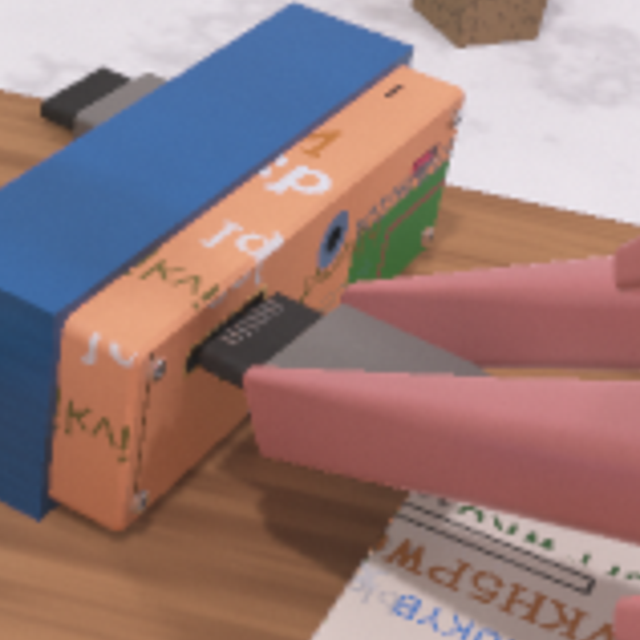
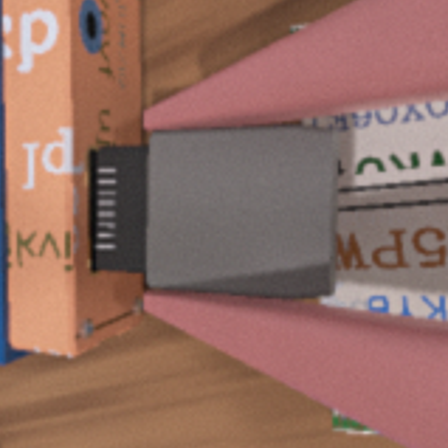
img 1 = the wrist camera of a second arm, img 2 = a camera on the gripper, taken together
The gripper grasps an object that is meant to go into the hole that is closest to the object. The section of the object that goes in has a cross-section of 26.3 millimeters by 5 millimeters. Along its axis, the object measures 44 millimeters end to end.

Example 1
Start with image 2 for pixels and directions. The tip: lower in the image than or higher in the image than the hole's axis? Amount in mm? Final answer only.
higher, 0.6 mm

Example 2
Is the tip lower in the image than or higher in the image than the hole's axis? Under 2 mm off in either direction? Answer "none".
none

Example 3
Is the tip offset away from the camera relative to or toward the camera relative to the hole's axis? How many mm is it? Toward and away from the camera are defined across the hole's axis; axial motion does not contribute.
toward, 1.2 mm
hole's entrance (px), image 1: (226, 330)
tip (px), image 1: (239, 328)
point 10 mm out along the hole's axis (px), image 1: (274, 353)
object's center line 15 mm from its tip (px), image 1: (312, 364)
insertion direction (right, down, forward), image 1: [-0.83, -0.42, 0.38]
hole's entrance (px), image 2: (94, 210)
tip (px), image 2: (101, 208)
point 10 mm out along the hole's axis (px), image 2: (139, 211)
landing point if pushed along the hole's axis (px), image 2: (91, 208)
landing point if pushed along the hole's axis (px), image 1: (229, 324)
